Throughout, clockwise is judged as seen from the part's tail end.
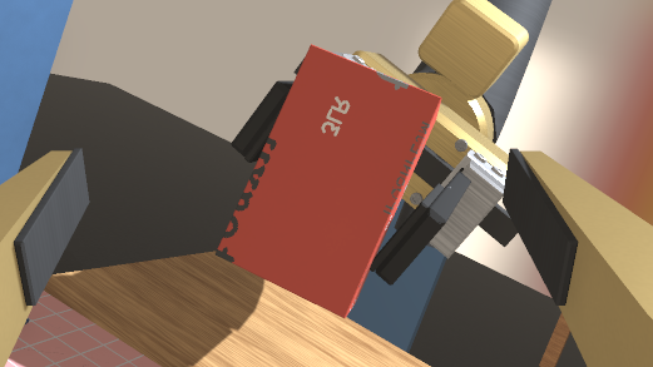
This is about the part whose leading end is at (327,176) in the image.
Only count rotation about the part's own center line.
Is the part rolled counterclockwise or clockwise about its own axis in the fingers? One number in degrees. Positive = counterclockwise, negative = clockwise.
-16.4
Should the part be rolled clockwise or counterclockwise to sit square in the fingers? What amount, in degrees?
16.4° counterclockwise
